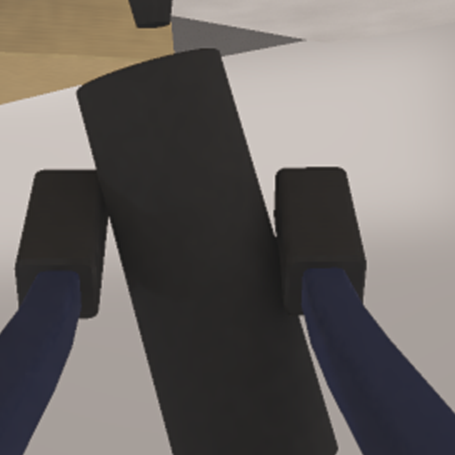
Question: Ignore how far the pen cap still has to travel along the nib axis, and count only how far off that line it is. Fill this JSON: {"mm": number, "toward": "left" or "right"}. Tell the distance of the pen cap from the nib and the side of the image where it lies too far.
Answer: {"mm": 1.3, "toward": "left"}

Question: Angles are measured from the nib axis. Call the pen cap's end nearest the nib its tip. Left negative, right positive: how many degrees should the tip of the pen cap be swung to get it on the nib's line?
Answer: 11°

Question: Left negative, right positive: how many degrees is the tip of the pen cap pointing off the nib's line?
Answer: -11°

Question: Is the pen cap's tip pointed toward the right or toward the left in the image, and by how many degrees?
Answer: Toward the left, 11°

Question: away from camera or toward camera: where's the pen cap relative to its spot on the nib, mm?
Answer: away from camera, 1.9 mm

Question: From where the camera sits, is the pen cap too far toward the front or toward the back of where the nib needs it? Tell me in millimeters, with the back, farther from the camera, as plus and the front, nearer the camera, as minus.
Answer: +1.9 mm

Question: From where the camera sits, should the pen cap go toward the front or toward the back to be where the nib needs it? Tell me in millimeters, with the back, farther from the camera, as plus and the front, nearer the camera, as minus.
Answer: -1.9 mm
